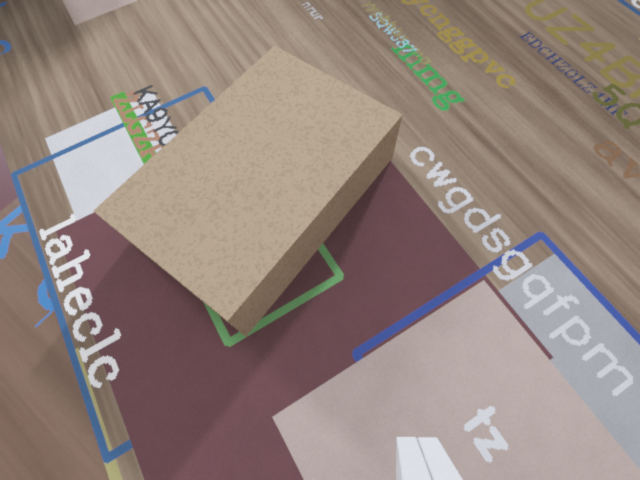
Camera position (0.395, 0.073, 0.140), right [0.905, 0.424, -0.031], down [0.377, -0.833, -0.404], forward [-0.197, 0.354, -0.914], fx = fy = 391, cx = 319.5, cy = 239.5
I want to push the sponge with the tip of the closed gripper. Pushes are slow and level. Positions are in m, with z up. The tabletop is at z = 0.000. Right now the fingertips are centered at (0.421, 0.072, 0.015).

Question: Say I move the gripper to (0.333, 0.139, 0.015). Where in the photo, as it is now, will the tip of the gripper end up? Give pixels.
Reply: (259, 167)

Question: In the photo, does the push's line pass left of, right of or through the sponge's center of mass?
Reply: Through it

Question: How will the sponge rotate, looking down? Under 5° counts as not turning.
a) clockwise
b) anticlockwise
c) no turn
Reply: c
